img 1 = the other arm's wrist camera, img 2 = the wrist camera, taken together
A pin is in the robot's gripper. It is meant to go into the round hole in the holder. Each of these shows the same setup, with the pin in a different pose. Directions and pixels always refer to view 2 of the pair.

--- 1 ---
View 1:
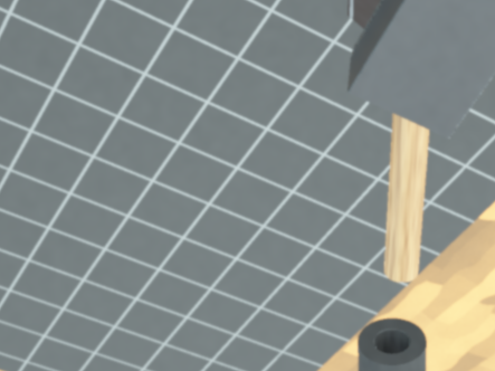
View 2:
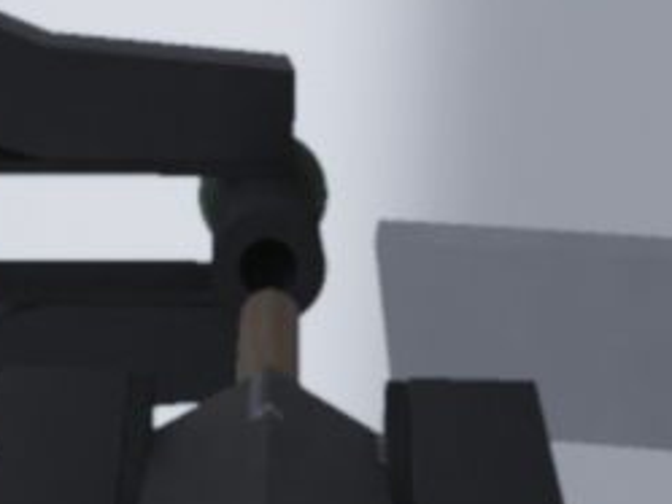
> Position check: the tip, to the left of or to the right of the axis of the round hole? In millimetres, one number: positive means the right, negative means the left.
-0.1
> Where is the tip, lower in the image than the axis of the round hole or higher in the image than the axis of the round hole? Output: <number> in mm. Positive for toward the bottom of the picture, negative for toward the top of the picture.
1.3
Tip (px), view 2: [270, 319]

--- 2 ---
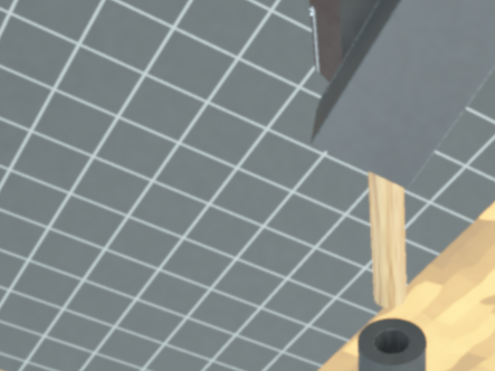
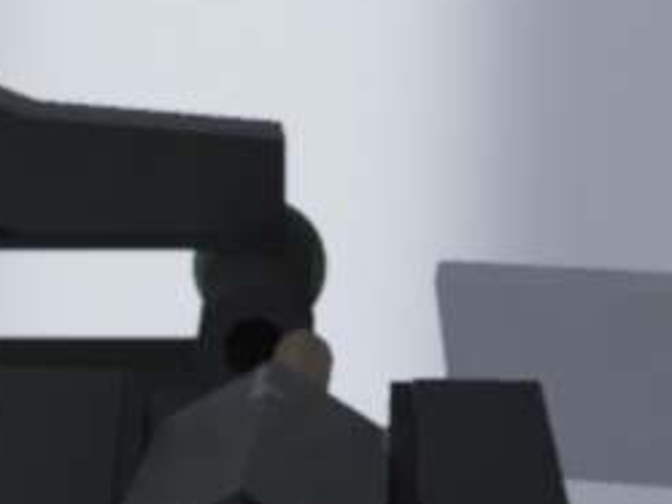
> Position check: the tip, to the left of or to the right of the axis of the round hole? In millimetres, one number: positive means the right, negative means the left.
4.0
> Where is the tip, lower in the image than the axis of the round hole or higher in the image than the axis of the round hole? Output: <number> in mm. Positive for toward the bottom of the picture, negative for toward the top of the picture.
-0.2
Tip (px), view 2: [304, 360]

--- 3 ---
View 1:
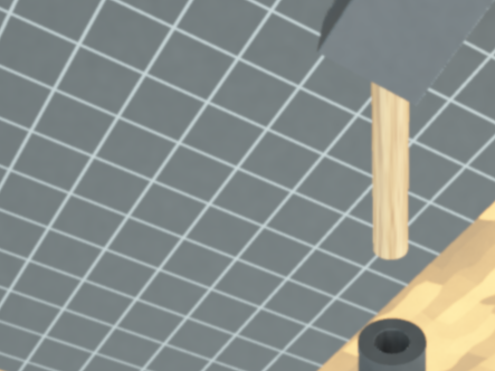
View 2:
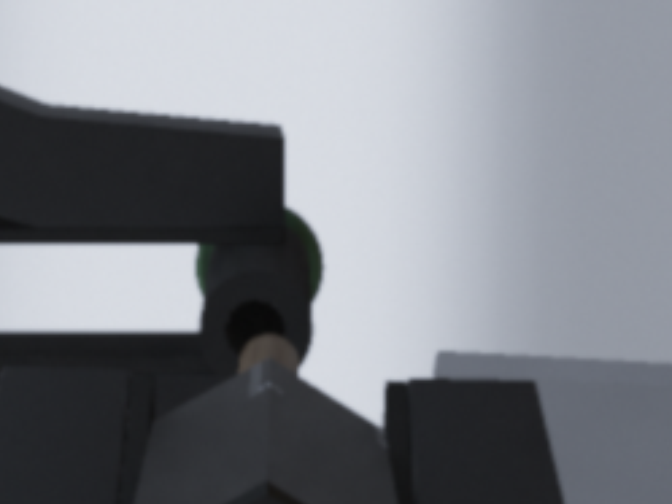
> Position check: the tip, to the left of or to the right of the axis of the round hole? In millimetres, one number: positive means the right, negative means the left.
1.3
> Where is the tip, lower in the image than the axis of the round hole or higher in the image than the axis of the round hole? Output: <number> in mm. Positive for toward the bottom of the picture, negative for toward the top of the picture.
-0.2
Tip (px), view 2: [269, 365]

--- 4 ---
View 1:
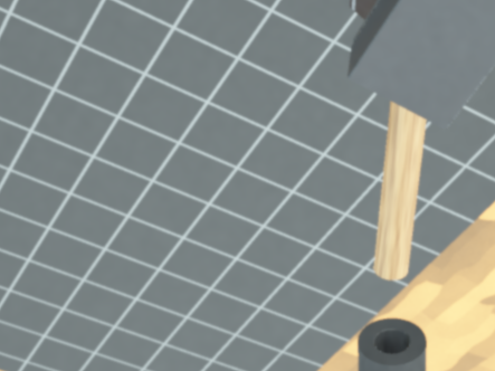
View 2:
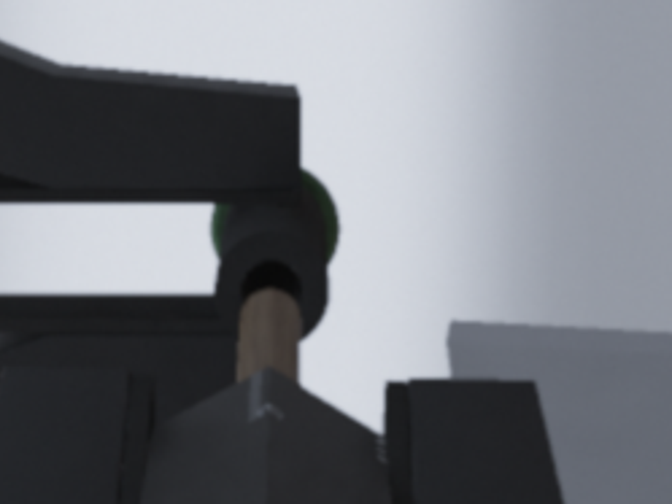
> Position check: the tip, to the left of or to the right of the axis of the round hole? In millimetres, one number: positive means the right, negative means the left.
0.0
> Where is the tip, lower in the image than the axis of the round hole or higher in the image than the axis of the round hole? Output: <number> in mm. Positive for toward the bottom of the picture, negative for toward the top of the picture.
-0.2
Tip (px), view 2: [270, 319]
